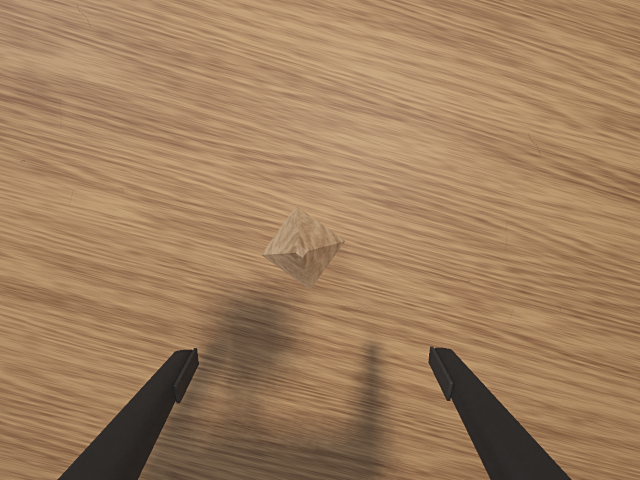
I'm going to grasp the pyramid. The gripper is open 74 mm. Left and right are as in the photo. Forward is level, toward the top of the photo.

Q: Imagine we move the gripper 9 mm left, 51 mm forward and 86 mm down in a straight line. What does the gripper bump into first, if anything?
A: The table
